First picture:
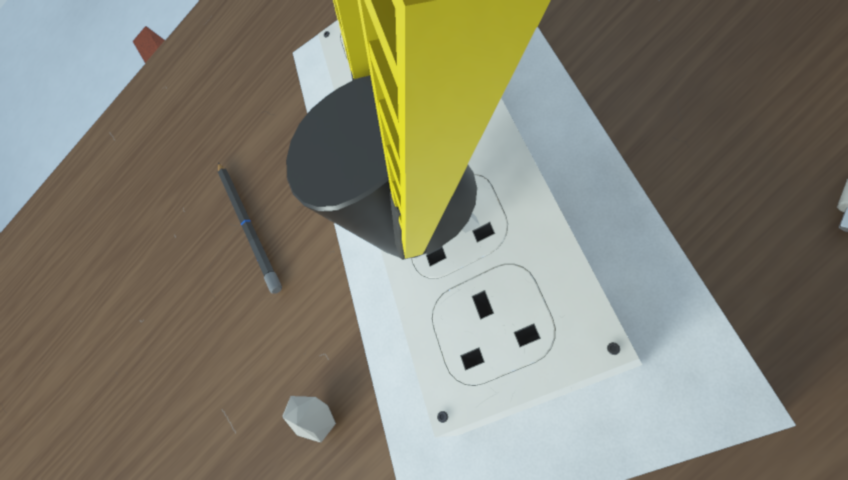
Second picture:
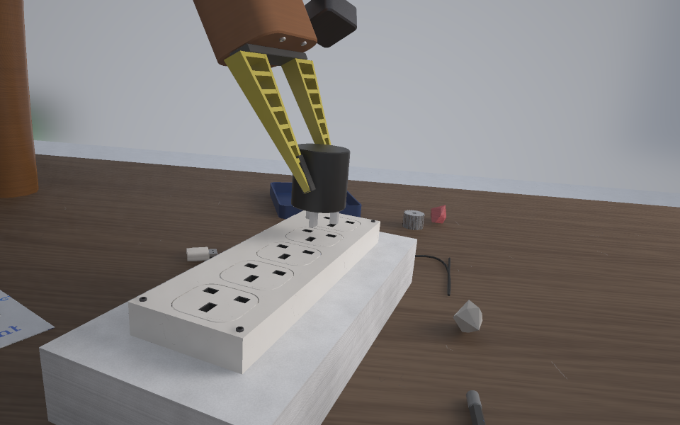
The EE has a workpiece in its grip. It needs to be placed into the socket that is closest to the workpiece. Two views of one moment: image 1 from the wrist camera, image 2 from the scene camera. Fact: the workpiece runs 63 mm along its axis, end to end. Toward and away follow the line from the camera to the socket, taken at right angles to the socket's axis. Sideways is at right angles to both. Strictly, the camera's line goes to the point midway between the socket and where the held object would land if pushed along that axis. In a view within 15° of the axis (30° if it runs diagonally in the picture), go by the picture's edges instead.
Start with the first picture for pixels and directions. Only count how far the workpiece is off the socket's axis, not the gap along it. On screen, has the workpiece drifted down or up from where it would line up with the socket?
Down

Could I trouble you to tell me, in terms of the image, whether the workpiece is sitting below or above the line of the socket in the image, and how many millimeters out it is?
Below, 1 mm

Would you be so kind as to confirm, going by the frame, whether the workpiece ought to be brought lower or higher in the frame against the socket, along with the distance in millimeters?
Higher, 1 mm
